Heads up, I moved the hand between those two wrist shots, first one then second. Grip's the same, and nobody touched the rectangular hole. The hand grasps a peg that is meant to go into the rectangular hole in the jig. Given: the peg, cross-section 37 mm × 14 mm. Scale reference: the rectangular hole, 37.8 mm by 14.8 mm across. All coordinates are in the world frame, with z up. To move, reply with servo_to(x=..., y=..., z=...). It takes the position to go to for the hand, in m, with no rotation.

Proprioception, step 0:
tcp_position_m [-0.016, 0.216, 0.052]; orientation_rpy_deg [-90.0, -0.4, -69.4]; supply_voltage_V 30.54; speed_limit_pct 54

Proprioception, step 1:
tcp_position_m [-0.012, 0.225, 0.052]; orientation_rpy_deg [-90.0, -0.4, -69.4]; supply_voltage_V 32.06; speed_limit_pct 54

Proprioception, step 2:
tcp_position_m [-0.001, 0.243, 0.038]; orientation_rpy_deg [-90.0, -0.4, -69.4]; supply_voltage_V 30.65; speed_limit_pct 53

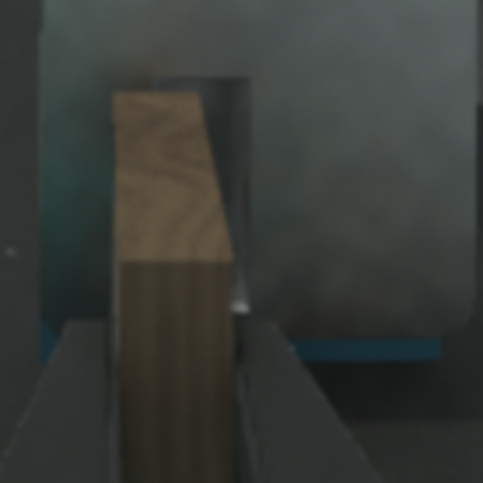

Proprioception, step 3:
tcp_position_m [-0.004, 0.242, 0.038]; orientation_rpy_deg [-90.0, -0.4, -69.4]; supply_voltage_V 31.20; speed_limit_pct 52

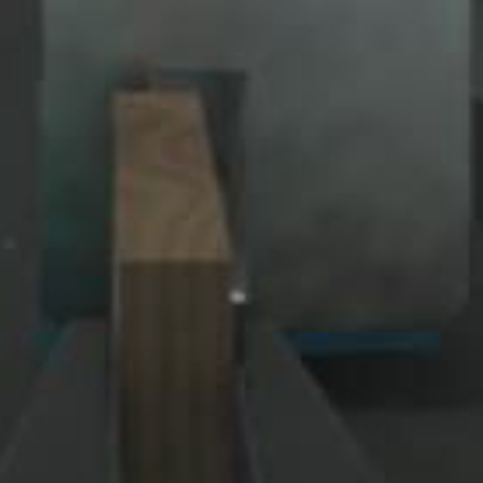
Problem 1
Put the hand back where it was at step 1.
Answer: servo_to(x=-0.012, y=0.225, z=0.052)

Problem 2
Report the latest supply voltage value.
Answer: 31.20 V

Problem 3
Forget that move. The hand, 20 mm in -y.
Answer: servo_to(x=-0.004, y=0.222, z=0.038)
